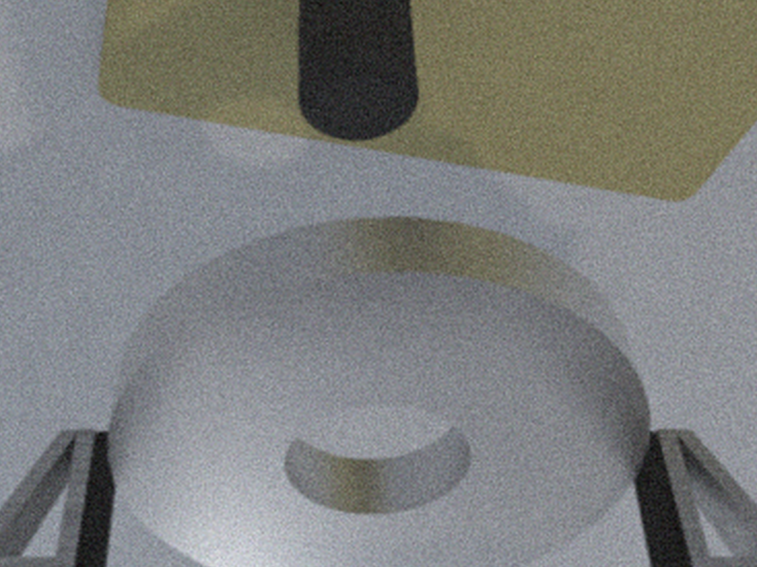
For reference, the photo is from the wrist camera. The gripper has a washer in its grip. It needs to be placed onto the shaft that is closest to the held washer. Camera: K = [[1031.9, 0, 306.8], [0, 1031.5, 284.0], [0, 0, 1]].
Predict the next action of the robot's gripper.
Swing the washer's back end 9° away from the viewer, pivoting on its leading end. Move the washer 3.3 mm away from the viewer. Then push it straight on.
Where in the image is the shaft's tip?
(358, 109)
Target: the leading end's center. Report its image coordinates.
(373, 406)
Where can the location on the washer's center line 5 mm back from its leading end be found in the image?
(376, 447)
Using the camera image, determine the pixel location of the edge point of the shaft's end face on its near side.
(357, 75)
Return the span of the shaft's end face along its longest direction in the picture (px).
91
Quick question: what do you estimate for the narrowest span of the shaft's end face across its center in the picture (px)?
65
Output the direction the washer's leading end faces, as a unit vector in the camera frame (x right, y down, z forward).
[-0.01, -0.70, 0.71]
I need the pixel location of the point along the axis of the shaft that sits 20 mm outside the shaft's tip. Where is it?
(363, 230)
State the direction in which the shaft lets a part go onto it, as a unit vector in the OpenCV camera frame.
[0.00, -0.81, 0.58]
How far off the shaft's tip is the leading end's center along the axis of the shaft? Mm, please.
45.5 mm
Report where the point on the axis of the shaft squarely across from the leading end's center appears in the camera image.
(371, 422)
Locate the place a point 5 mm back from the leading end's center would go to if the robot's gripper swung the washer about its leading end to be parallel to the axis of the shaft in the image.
(375, 451)
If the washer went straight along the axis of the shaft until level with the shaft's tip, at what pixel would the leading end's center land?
(359, 91)
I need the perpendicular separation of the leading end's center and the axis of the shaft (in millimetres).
3.3
